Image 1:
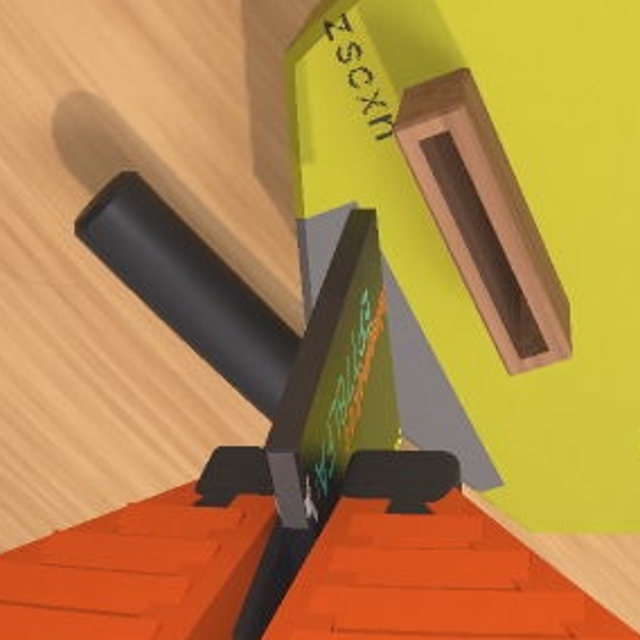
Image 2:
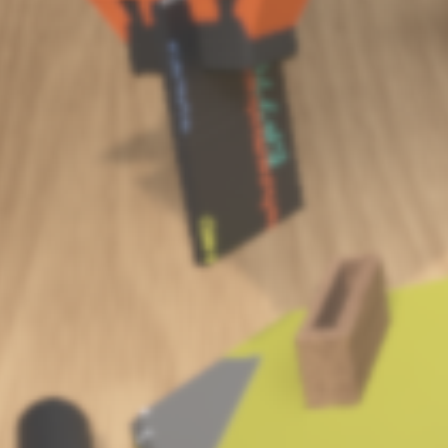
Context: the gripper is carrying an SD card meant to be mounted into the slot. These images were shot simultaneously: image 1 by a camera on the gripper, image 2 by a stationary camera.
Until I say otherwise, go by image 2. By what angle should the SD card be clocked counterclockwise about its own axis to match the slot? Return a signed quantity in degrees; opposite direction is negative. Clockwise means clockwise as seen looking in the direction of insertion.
19
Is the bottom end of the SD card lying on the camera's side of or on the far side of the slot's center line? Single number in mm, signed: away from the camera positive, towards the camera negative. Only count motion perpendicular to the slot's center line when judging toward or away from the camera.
2.5
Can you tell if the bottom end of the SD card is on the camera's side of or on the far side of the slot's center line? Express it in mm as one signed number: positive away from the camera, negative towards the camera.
2.5
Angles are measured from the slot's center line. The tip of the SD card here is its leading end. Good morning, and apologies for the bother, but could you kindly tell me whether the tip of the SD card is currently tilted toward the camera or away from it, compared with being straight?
Toward
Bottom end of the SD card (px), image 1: (377, 331)
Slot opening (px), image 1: (487, 251)
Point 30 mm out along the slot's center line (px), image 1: (472, 471)
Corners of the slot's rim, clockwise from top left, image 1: (417, 141), (450, 129), (549, 351), (520, 360)
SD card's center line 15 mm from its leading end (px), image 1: (350, 436)
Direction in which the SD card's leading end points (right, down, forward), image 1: [-0.03, -0.50, 0.87]
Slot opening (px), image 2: (338, 293)
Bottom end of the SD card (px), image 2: (251, 237)
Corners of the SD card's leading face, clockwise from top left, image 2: (194, 267), (291, 208), (305, 209), (208, 267)
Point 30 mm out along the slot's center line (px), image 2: (301, 56)
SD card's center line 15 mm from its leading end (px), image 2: (231, 118)
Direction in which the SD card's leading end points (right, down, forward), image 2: [0.11, 0.90, 0.43]
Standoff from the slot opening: 8.1 mm
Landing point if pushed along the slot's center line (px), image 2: (262, 298)
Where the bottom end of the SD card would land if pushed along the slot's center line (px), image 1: (387, 282)
